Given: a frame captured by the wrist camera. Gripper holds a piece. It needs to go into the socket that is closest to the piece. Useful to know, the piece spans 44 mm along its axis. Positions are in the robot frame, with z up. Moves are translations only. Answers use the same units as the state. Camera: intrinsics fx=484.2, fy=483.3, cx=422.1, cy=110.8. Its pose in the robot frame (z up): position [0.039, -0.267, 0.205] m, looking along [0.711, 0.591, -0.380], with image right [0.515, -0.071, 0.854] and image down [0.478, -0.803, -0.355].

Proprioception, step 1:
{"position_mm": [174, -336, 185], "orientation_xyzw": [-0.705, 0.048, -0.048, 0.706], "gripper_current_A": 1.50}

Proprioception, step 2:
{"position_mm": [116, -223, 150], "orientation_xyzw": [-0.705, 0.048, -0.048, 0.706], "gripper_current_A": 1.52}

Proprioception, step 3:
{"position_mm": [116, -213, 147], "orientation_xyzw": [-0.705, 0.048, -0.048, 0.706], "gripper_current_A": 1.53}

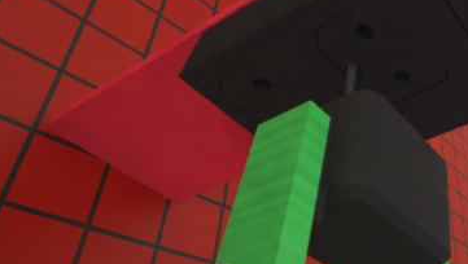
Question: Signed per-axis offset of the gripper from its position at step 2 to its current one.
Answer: [0, 10, -3]
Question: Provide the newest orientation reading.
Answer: [-0.705, 0.048, -0.048, 0.706]
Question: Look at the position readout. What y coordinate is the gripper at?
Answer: -213 mm
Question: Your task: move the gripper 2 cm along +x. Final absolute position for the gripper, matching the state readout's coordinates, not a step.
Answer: [136, -213, 147]
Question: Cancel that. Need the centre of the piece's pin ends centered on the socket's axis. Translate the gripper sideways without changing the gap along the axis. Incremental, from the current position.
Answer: [1, 0, 1]
